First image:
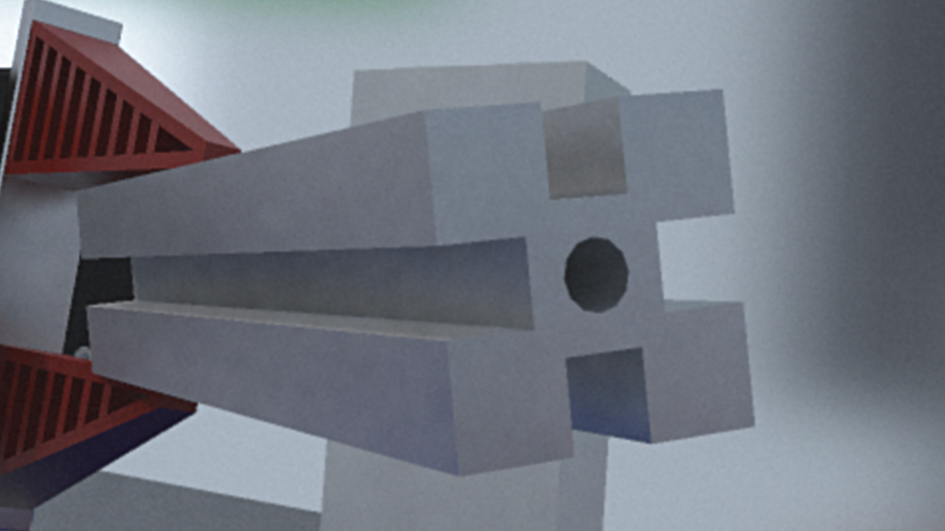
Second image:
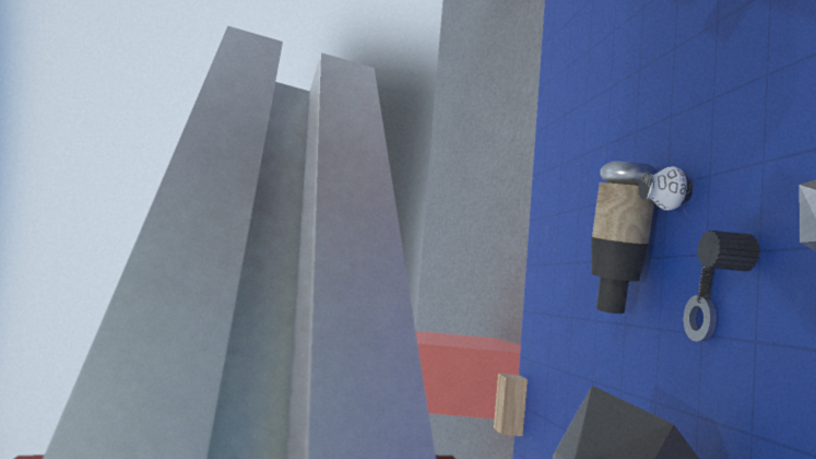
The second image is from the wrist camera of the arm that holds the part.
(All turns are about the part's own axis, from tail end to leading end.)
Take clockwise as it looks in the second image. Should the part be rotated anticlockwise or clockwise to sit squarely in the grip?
Anticlockwise
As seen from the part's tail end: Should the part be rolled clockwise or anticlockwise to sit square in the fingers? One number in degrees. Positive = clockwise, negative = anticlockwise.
-16
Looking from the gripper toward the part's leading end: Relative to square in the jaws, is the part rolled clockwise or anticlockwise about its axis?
Clockwise
